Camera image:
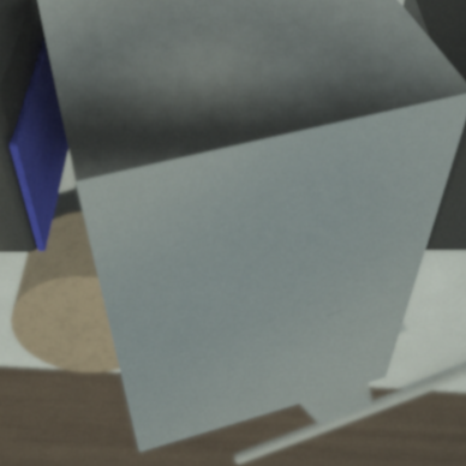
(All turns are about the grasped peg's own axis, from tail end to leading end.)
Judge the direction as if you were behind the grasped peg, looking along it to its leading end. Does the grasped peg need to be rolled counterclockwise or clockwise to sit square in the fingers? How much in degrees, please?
17 degrees clockwise

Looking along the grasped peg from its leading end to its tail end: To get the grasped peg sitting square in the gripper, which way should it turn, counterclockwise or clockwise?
counterclockwise

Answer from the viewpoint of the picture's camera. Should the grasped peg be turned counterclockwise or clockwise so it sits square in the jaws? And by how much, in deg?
17 degrees clockwise
